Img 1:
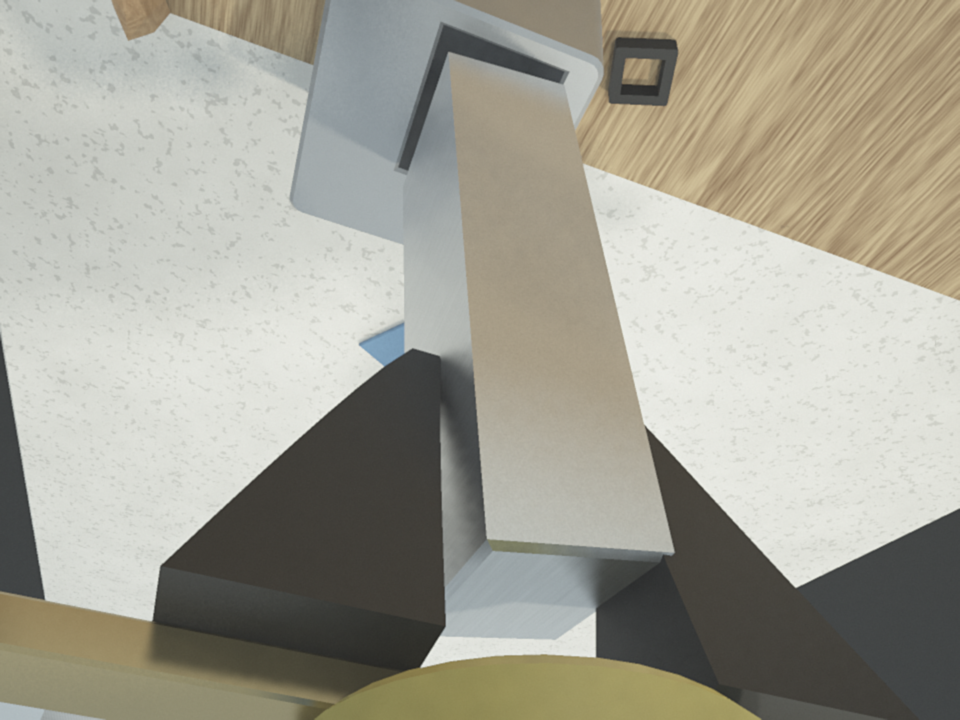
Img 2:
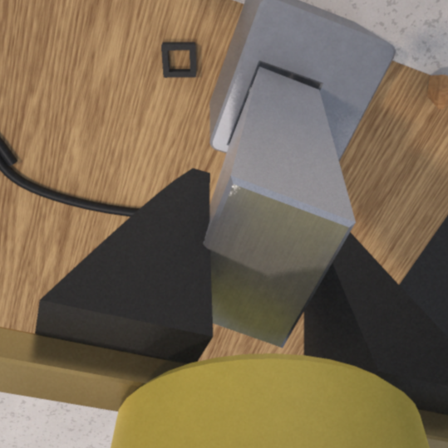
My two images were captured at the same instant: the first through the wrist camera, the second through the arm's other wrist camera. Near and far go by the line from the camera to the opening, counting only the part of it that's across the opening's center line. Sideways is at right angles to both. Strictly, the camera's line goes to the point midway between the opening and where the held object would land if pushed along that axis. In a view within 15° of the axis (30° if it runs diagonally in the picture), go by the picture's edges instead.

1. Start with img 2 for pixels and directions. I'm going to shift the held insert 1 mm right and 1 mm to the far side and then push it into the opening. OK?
Not yet. Tilt the held insert's back end 7 deg right and 7 deg to the far side, pivoting on its tip. Then make that move, and guide it straight in.
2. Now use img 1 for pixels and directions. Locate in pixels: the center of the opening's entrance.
(475, 124)
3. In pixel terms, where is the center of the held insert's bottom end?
(478, 136)
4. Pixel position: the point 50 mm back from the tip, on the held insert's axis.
(494, 278)
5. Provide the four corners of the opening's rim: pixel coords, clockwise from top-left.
(443, 26), (564, 73), (501, 205), (397, 169)
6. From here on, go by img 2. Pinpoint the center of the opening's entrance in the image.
(273, 114)
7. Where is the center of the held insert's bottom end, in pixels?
(272, 117)
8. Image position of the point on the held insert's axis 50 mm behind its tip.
(268, 157)
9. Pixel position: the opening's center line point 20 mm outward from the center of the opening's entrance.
(279, 130)
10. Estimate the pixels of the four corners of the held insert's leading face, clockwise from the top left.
(261, 69), (315, 90), (282, 162), (232, 143)
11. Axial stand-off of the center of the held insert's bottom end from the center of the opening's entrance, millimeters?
5 mm
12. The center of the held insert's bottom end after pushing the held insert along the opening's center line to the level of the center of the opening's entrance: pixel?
(271, 114)
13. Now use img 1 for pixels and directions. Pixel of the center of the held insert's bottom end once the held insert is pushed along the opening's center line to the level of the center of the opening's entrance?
(480, 126)
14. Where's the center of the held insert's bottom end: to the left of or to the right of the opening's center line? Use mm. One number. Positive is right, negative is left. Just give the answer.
1
